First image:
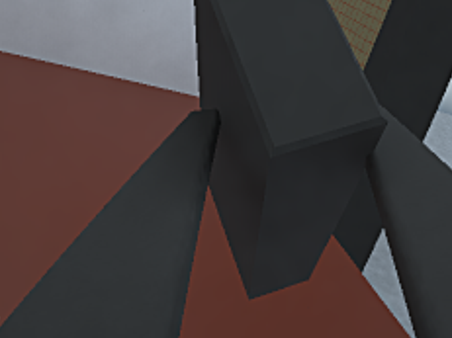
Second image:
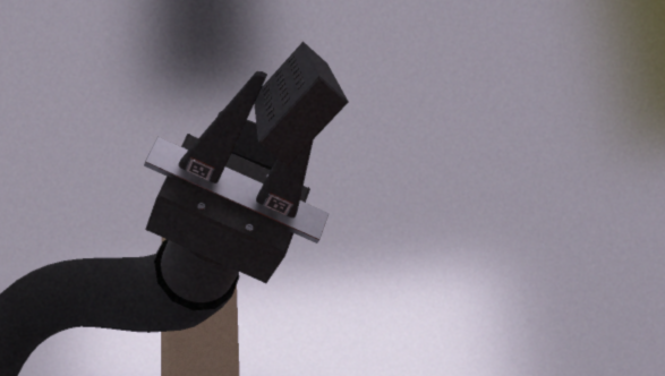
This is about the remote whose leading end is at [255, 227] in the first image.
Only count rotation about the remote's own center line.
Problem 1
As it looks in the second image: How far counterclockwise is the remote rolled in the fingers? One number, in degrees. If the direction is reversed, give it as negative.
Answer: -18

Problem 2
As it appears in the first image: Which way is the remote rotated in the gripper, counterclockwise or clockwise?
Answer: Counterclockwise

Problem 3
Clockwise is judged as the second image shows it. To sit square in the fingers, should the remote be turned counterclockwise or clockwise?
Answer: Counterclockwise

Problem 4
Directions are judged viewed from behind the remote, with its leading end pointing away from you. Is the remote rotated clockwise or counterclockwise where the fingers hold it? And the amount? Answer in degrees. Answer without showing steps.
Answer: 18° counterclockwise

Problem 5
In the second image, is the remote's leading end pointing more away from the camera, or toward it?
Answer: Toward
